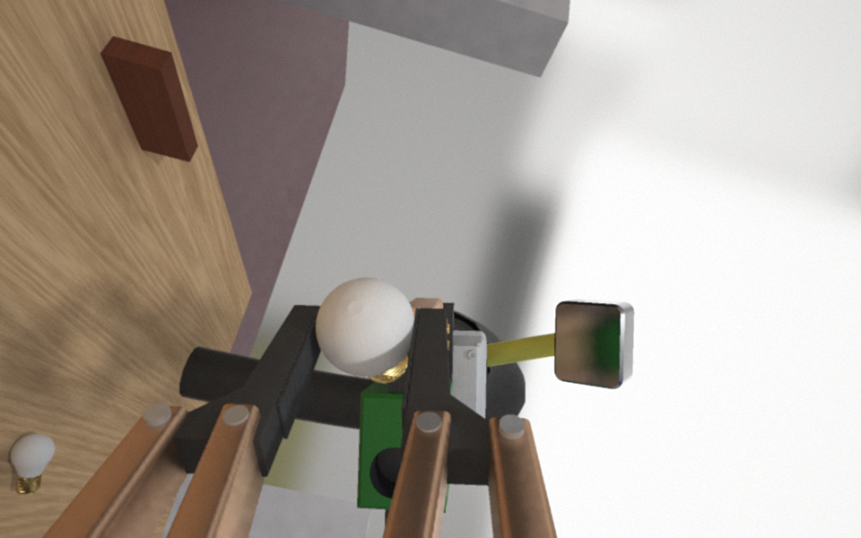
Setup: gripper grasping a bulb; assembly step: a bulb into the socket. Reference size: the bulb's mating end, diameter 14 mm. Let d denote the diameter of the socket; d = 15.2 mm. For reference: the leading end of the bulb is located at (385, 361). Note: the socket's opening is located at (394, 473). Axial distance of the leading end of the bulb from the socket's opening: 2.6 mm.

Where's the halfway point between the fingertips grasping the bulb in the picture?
(370, 322)
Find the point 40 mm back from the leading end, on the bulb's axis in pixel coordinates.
(357, 310)
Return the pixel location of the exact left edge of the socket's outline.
(369, 472)
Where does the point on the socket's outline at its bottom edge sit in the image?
(394, 498)
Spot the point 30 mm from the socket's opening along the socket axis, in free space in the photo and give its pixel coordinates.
(375, 512)
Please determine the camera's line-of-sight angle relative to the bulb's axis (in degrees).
20°
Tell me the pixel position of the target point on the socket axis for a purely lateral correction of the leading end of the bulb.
(393, 475)
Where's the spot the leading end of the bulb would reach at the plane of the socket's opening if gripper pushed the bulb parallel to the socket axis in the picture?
(387, 360)
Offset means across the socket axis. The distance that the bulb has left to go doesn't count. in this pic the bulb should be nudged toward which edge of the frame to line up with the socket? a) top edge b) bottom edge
b
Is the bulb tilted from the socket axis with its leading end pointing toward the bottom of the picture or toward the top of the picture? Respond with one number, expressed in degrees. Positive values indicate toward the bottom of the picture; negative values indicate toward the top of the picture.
+23
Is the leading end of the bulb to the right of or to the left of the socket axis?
Left
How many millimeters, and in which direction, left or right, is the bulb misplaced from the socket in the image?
2.4 mm, left
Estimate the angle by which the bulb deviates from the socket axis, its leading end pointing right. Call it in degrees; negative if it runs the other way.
+1
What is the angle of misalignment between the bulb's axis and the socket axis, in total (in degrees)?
23°
